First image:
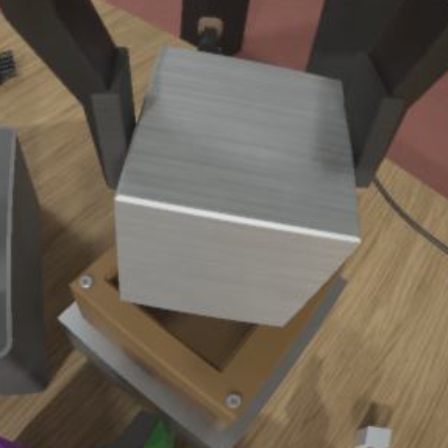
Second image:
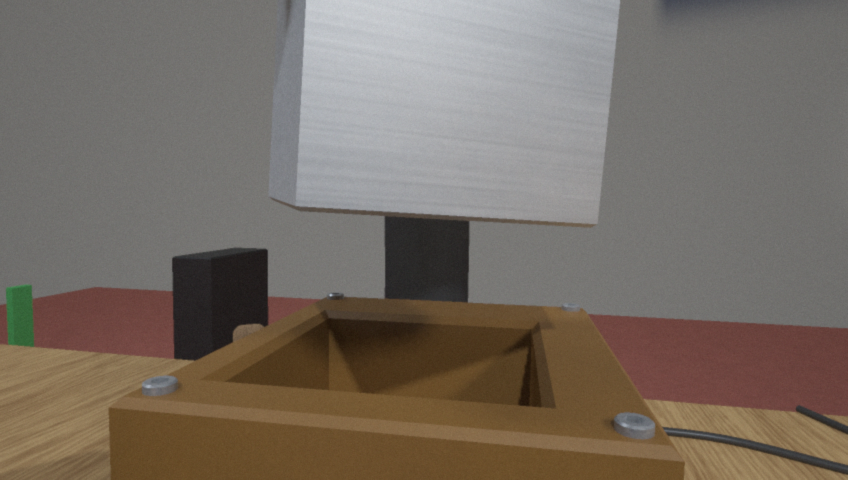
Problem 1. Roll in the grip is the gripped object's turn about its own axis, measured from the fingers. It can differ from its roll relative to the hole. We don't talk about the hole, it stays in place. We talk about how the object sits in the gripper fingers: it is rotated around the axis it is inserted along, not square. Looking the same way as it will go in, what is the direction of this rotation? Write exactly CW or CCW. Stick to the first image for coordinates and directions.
CW
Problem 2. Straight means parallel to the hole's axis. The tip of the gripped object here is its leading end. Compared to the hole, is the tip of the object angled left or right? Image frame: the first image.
Left.
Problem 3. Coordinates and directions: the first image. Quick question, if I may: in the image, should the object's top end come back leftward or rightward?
It should come back 3° leftward.
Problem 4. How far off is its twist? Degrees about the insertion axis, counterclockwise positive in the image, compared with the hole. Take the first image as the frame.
+31
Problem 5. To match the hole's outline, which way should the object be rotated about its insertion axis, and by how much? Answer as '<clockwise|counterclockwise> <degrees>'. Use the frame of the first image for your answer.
clockwise 31
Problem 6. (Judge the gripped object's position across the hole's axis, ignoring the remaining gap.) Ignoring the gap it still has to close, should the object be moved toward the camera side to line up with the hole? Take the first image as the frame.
No
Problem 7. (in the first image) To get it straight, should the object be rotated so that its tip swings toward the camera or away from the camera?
Toward the camera
